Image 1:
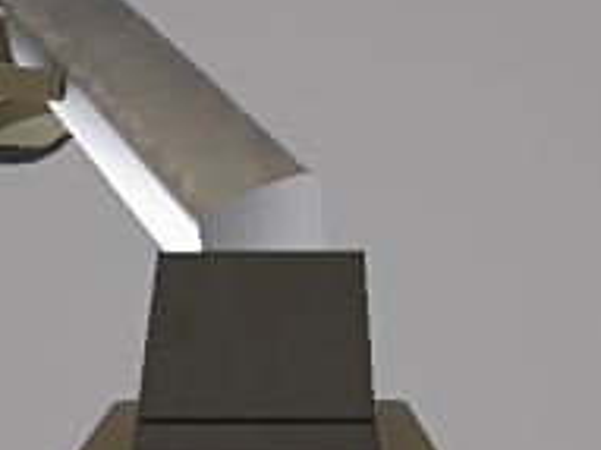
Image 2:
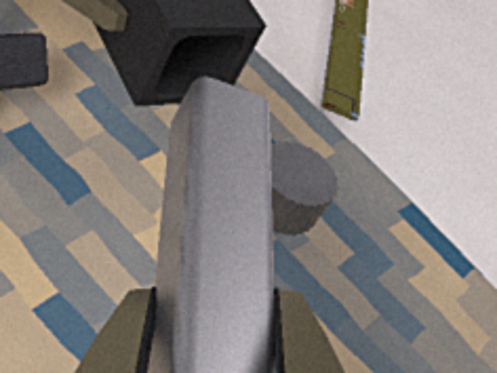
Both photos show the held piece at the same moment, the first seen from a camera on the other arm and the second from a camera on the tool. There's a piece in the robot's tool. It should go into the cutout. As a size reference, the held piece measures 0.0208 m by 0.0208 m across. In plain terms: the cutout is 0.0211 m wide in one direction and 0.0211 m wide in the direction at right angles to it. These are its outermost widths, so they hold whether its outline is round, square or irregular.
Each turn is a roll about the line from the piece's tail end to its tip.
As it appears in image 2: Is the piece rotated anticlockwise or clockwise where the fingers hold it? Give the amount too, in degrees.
25° clockwise
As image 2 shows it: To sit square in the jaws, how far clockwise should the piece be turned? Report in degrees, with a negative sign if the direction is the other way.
-25
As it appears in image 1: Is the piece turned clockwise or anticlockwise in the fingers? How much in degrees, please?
25° anticlockwise
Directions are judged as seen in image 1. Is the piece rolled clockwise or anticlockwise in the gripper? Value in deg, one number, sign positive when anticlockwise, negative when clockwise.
25
